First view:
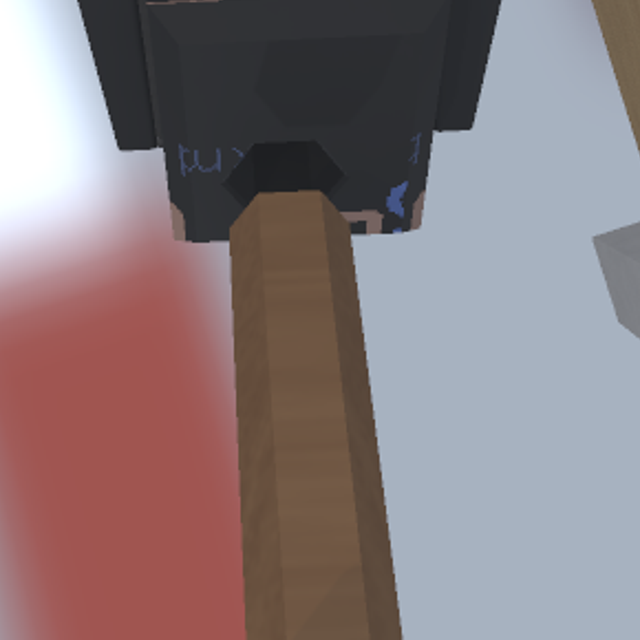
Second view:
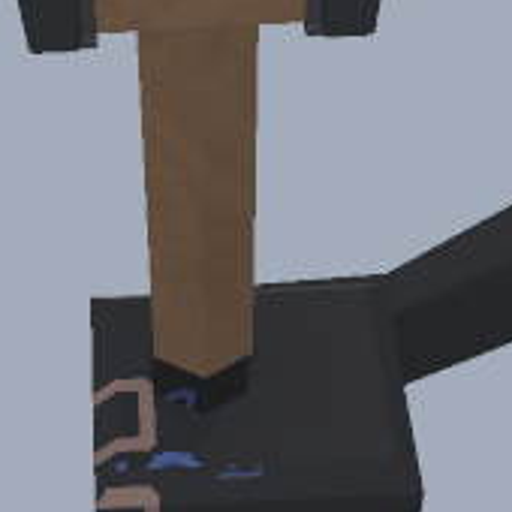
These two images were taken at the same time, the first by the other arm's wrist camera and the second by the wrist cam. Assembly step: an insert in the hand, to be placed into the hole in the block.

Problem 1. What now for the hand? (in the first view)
It's lined up and straight, so slide it straight in.
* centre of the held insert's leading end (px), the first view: (289,226)
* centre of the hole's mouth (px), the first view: (285,180)
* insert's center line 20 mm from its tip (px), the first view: (305,423)
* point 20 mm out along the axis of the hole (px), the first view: (300,364)
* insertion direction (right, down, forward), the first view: [-0.03, -0.76, 0.66]
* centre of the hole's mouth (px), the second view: (202,365)
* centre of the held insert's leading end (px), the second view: (201,331)
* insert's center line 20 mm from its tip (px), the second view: (198,191)
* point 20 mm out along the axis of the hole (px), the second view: (199,232)
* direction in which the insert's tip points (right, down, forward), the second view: [0.06, 0.71, 0.70]
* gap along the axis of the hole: 5.5 mm
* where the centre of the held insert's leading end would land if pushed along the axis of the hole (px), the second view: (202,365)
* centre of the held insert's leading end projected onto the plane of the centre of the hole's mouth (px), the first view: (285,180)
